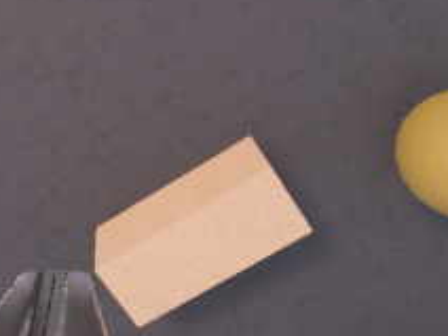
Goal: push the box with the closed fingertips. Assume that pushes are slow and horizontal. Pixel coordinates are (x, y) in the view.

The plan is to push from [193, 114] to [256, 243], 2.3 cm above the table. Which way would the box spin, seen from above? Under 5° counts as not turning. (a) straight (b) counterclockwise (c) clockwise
c
